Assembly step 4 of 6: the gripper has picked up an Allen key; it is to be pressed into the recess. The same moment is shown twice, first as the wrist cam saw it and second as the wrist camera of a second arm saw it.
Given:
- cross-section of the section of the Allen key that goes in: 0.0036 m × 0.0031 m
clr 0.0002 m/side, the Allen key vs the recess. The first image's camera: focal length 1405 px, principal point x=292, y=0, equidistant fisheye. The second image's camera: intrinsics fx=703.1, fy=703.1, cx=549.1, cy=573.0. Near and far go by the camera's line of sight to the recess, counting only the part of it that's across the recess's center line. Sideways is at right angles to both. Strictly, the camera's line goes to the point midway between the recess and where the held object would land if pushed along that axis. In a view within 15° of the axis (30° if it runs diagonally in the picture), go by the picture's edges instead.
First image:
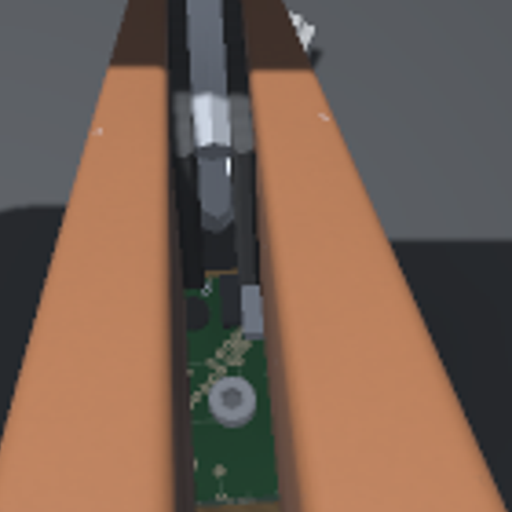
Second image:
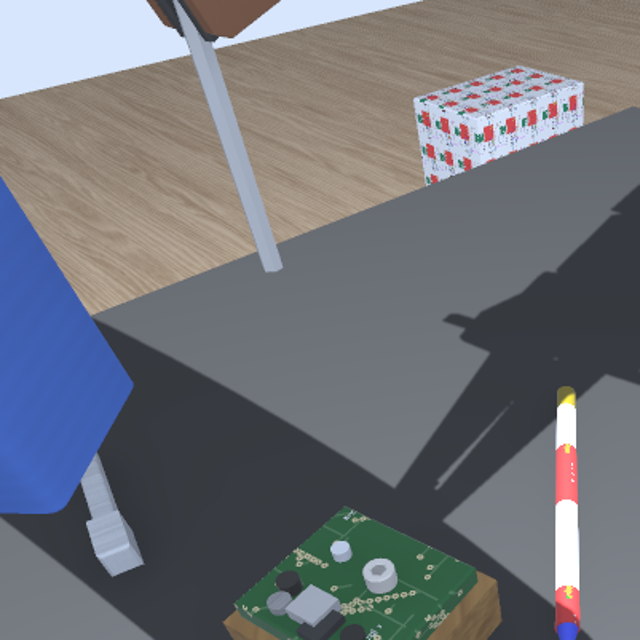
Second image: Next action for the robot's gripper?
Move the Allen key 1.5 mm right and 1.5 mm farther from the camera. Then push it straight in.
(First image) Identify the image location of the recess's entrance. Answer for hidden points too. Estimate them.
x=232, y=397
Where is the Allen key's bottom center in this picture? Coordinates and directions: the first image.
x=216, y=205
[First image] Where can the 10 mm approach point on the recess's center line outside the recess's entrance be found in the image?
x=231, y=382
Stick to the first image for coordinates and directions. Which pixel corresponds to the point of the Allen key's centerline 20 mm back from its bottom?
x=212, y=136
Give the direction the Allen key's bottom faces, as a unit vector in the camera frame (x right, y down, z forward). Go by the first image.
[-0.02, 0.53, 0.85]
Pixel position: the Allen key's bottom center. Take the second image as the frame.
x=273, y=268
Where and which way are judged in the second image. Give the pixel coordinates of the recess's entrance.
x=378, y=568
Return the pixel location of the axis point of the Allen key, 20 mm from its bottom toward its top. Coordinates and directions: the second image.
x=232, y=144
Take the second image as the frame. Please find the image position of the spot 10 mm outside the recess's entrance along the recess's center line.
x=370, y=543
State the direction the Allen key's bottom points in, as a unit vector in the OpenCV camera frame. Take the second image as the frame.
[0.02, 0.65, 0.76]
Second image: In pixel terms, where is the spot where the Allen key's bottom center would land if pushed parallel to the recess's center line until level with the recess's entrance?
x=374, y=574
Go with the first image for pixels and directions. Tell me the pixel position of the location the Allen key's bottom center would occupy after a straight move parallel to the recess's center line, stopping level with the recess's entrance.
x=229, y=386
